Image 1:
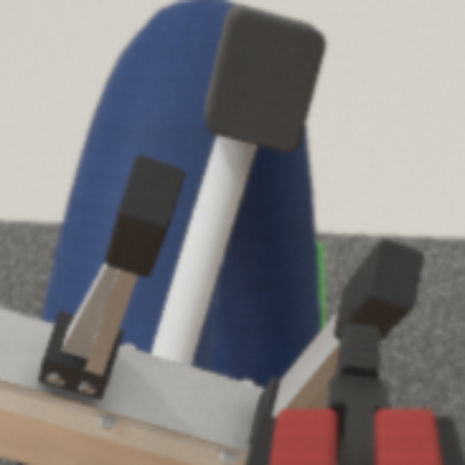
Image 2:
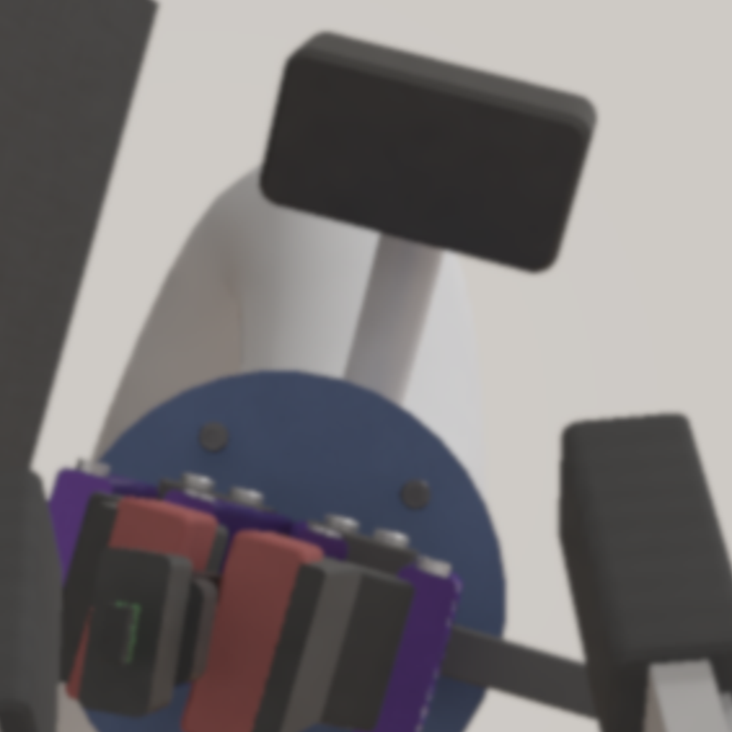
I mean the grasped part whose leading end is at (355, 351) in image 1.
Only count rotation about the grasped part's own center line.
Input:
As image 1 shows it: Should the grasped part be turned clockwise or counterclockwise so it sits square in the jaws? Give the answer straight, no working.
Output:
Counterclockwise

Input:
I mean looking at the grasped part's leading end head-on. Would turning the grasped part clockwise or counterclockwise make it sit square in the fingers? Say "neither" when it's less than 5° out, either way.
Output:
Clockwise

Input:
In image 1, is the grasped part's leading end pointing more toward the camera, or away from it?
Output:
Away

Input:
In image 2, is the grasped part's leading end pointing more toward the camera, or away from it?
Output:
Toward
